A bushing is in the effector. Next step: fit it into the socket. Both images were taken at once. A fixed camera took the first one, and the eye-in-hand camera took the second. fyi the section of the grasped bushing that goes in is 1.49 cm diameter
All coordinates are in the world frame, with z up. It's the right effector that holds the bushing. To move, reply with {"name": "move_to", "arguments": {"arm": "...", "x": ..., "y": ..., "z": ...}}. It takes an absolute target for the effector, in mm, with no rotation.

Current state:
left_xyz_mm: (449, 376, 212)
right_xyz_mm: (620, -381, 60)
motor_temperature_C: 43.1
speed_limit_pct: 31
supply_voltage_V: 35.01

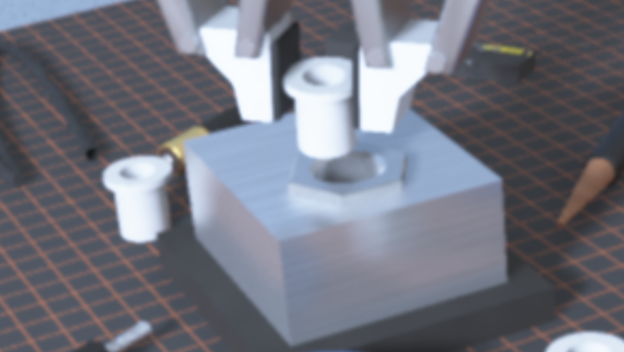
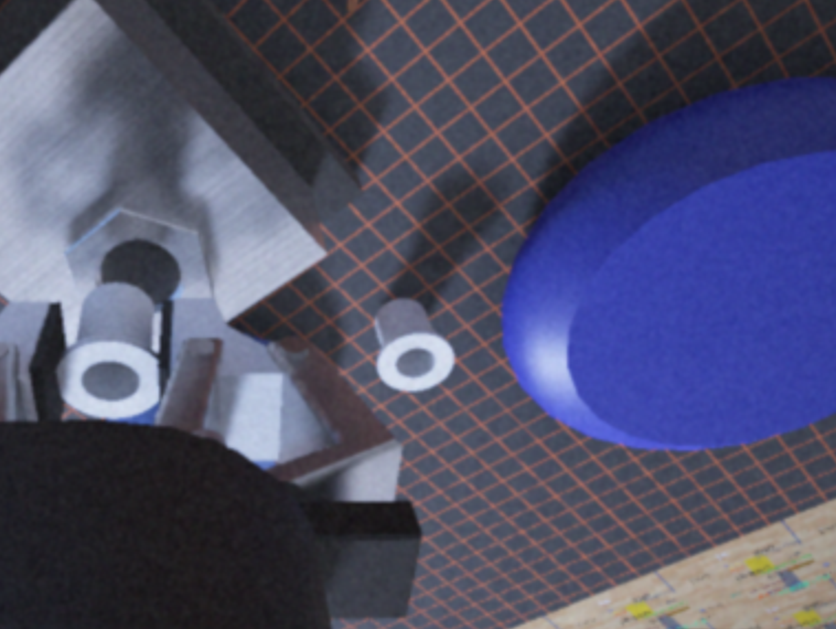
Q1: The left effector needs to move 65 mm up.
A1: {"name": "move_to", "arguments": {"arm": "left", "x": 449, "y": 376, "z": 277}}
